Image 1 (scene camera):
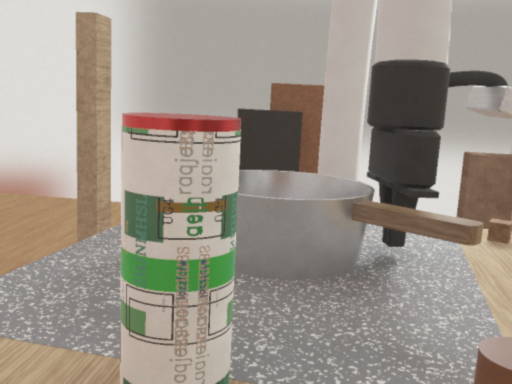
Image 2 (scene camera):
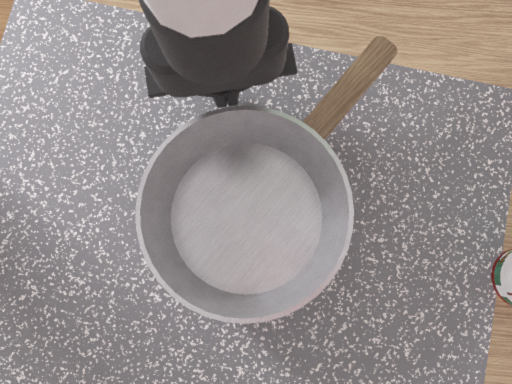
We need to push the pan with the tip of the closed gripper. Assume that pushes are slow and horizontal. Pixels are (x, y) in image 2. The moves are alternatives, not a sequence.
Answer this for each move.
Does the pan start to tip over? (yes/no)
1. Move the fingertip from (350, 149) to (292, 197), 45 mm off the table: no
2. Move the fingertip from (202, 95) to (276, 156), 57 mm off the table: no
